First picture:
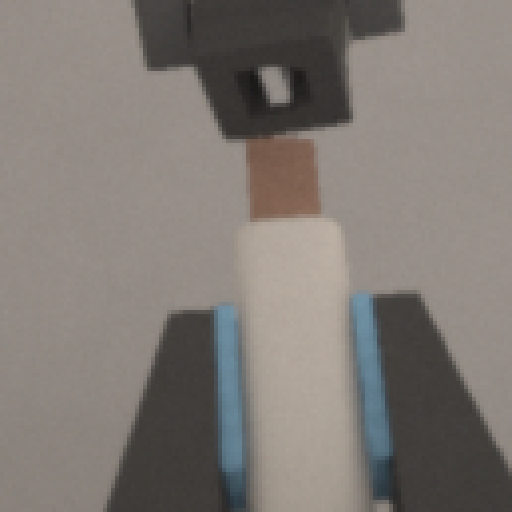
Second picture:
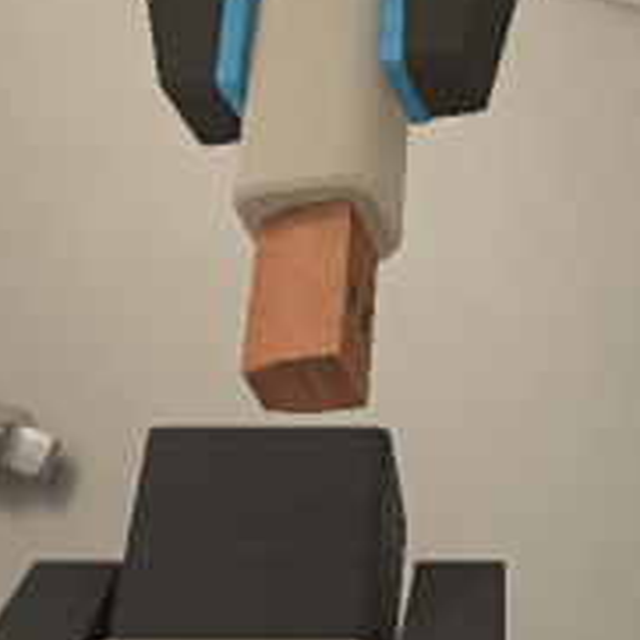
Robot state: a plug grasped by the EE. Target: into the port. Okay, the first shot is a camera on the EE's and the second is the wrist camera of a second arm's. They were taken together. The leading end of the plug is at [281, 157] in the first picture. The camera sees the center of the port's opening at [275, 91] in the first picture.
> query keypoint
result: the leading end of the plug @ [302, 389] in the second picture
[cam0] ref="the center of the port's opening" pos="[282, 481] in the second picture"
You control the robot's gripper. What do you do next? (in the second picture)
Tilt the plug's rear end 2.1° right, pivoting on its tip. Roll it 9.0° counterclockwise, as seen from its rear end. Shift the plug 0.5 mm left and 2.5 mm toward the camera. Then guide it straight in.

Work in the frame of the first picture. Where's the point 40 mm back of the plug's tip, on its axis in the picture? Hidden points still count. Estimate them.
[309, 499]

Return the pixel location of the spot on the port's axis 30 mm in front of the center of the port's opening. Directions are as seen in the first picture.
[283, 327]

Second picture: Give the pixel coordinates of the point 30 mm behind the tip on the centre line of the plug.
[337, 25]

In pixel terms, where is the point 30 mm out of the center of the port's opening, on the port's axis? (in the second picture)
[336, 85]

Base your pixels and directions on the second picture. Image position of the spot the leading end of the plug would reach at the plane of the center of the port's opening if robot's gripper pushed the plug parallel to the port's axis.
[288, 498]

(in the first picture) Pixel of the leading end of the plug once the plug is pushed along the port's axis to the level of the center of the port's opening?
[279, 105]

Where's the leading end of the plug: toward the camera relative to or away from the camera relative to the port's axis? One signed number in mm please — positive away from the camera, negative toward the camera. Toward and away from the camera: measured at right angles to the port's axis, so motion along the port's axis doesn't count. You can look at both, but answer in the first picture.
+2.6

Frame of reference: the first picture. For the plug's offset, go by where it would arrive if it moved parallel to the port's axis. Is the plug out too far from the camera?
Yes
